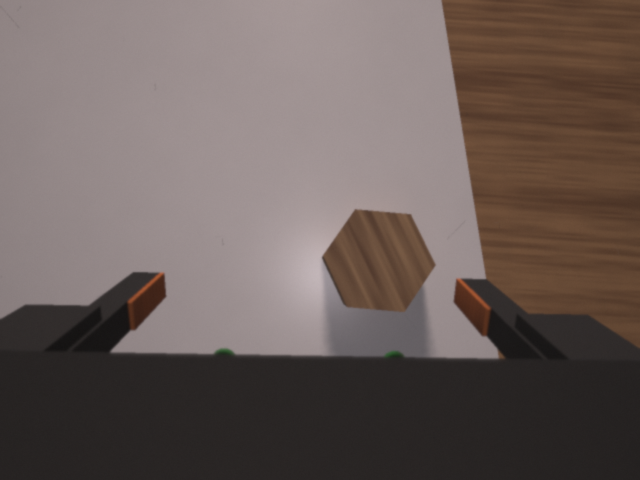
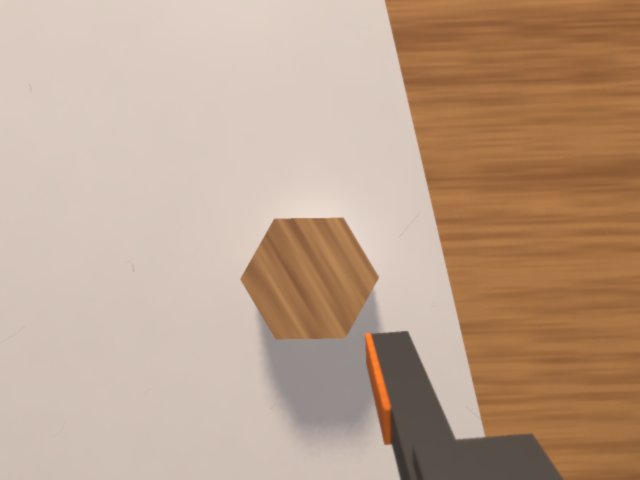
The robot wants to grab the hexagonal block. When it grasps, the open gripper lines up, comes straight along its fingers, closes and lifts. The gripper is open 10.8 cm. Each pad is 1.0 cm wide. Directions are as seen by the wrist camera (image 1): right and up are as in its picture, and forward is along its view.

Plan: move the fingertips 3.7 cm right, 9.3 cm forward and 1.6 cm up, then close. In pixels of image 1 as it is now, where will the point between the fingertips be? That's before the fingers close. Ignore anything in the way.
(375, 242)

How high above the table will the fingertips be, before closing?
1.2 cm

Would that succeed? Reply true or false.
true
